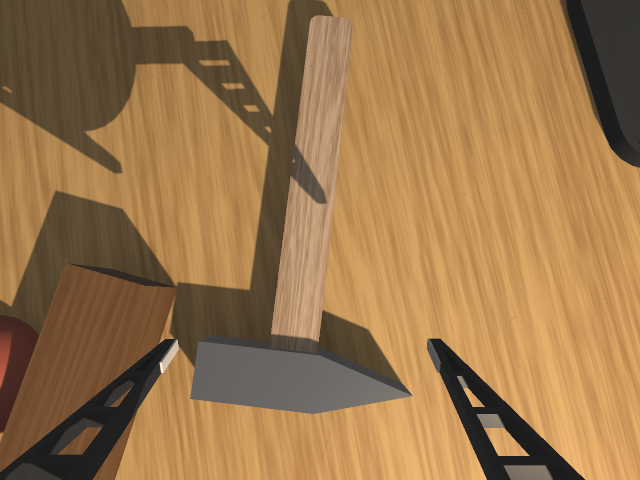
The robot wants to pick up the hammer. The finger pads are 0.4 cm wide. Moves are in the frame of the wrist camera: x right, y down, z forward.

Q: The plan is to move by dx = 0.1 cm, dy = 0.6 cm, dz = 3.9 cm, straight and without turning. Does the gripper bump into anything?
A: No
